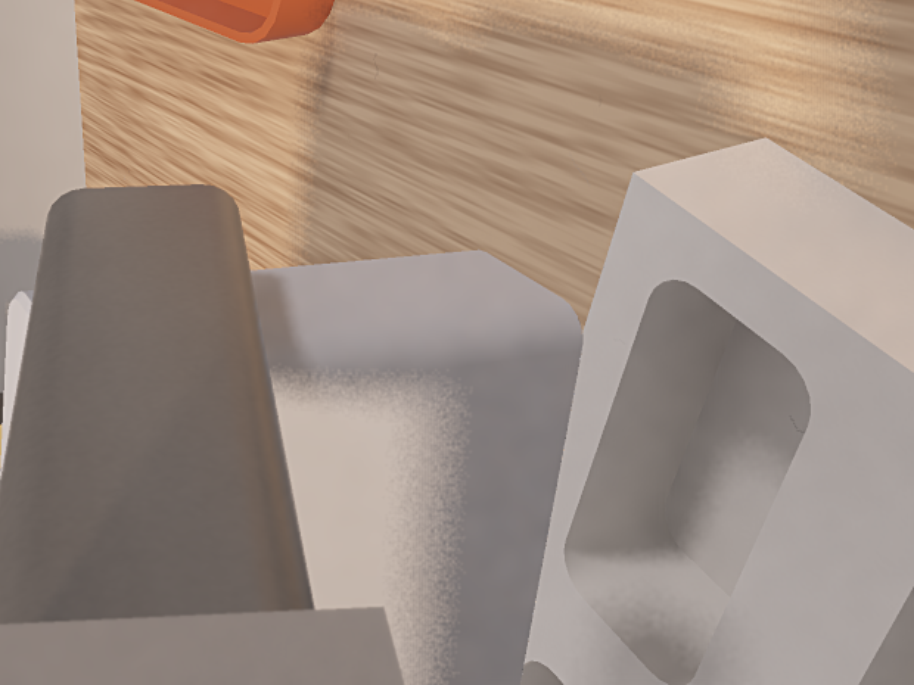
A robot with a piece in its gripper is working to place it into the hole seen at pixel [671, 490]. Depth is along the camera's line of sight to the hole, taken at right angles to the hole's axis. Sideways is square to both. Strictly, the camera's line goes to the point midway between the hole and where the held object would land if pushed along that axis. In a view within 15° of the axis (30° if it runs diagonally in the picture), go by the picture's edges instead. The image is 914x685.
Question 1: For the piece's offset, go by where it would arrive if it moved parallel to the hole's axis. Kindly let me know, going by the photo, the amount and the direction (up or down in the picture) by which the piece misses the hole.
Up, 8.3 mm
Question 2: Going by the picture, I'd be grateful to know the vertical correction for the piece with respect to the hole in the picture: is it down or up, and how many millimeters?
Down, 8.3 mm
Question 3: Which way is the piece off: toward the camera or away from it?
Toward the camera, 15.0 mm.
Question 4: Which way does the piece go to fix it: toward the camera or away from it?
Away from the camera, 15.0 mm.
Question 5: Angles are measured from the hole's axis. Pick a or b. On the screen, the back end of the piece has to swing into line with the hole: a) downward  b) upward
a
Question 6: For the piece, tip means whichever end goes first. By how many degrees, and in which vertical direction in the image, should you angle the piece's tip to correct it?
8° up
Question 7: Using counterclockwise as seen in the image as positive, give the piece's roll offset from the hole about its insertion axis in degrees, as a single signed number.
14
